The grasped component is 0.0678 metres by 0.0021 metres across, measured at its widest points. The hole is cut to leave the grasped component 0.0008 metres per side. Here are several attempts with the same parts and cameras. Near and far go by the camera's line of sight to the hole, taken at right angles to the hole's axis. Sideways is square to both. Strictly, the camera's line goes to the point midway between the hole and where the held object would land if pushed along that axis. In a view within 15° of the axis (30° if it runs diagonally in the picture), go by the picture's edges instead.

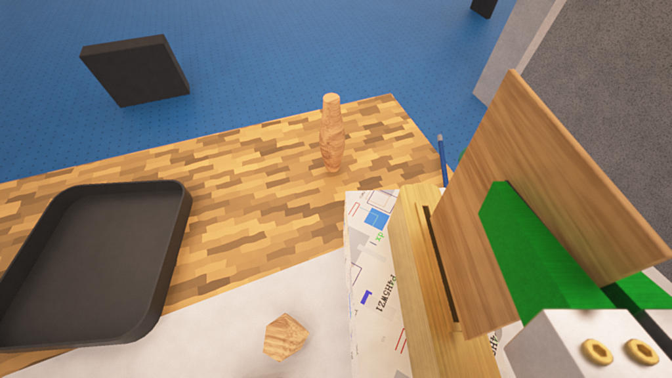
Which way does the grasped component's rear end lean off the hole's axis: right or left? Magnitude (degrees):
0°

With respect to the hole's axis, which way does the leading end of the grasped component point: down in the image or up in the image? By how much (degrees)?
3° down

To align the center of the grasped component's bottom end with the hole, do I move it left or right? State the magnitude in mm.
1.0 mm left

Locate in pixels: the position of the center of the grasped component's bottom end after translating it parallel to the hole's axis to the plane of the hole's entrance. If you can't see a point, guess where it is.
(444, 272)

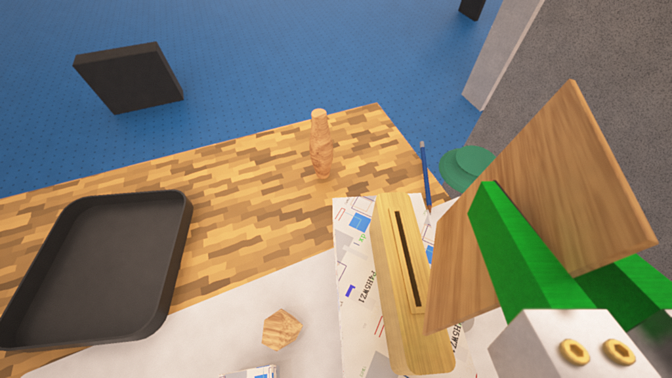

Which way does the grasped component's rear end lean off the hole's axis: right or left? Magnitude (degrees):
10° right

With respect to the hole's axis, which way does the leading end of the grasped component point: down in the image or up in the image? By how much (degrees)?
3° down

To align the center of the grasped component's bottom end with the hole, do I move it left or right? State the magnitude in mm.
3.1 mm left

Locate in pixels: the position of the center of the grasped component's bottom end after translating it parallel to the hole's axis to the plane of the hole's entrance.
(417, 287)

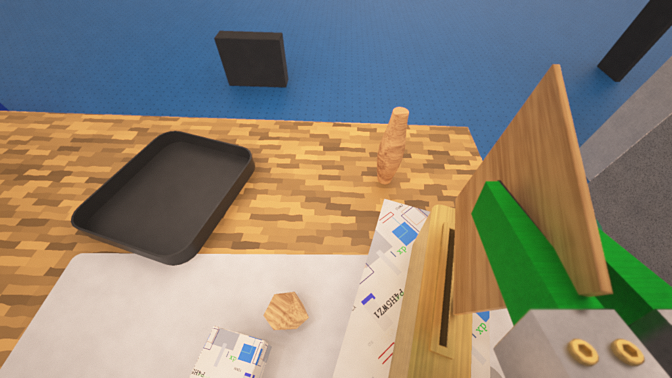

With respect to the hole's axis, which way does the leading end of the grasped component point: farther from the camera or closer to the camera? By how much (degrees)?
11° farther

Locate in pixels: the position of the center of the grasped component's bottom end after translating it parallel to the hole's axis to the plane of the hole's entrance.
(451, 256)

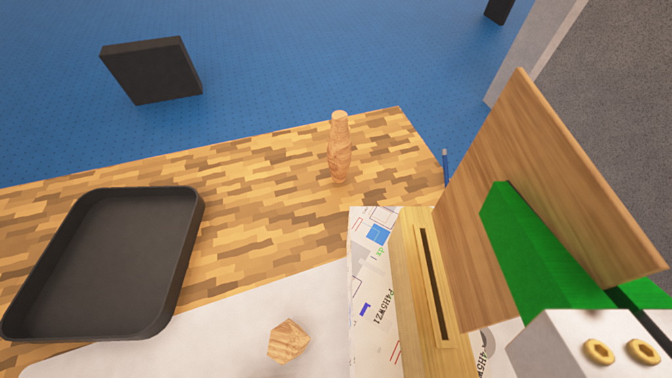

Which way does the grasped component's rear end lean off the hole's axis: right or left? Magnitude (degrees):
0°

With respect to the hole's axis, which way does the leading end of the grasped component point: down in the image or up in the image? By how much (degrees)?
0°

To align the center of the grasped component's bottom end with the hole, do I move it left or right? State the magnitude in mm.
0.1 mm left

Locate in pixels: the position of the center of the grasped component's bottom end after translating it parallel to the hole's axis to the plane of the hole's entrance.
(433, 277)

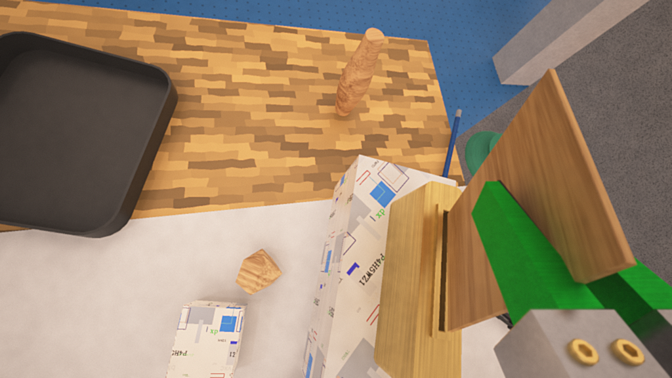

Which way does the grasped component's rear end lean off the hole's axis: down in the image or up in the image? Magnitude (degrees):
18° up

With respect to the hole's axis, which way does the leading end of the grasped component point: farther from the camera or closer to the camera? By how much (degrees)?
13° farther

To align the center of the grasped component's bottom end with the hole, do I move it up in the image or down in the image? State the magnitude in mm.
0.4 mm down

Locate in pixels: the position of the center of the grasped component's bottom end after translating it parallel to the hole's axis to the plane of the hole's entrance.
(440, 265)

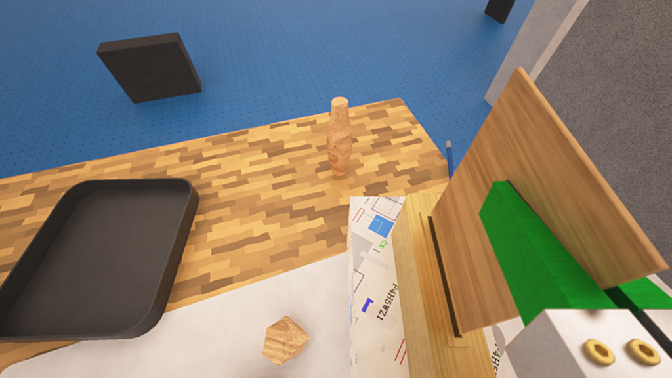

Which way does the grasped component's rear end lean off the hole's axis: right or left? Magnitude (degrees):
0°

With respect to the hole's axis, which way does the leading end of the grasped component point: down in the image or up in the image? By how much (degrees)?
0°

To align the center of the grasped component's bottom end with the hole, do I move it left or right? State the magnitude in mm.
0.0 mm

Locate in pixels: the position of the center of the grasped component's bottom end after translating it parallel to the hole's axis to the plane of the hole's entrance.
(442, 268)

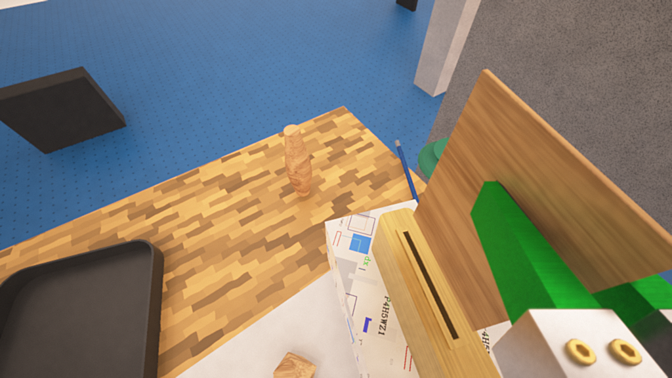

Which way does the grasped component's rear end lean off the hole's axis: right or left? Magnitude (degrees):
0°

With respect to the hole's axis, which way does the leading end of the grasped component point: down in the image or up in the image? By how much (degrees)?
0°

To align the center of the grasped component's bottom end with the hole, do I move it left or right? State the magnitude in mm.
0.0 mm

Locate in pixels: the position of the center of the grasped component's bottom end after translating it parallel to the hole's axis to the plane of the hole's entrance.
(428, 278)

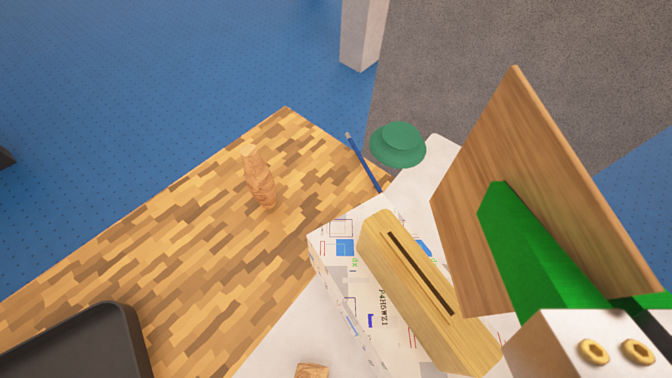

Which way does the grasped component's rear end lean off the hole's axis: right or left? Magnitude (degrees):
4° left

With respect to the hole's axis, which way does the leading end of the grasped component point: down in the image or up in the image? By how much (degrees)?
3° up

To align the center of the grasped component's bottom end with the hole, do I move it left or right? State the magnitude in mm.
2.0 mm left

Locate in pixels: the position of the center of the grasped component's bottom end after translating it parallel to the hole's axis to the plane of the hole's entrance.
(421, 273)
